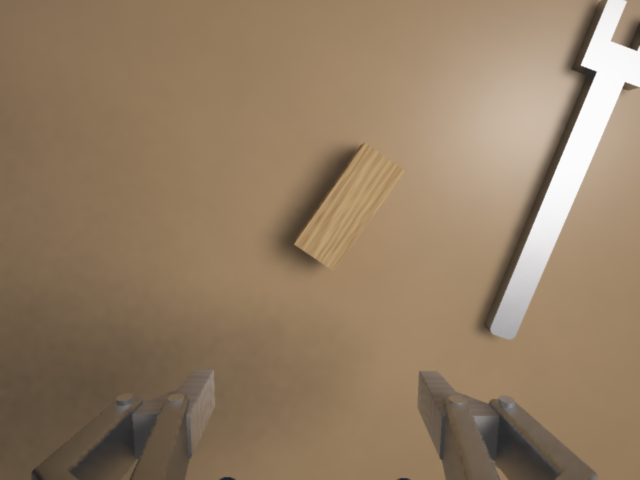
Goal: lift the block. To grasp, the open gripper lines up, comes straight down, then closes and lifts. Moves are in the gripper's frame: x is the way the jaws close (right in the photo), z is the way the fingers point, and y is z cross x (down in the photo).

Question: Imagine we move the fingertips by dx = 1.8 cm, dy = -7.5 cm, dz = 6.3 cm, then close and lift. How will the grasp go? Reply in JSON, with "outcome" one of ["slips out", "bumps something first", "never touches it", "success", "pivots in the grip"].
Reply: {"outcome": "success"}

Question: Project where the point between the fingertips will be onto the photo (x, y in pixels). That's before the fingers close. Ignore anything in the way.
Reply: (355, 177)

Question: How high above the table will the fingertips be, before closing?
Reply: 0.9 cm

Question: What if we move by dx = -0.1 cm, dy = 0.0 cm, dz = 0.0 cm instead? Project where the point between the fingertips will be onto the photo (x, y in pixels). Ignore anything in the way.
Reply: (312, 389)

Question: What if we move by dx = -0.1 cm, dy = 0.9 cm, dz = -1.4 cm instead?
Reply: (311, 436)

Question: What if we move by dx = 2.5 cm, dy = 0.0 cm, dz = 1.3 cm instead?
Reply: (379, 372)

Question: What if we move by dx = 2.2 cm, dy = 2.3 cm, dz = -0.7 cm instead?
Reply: (377, 462)
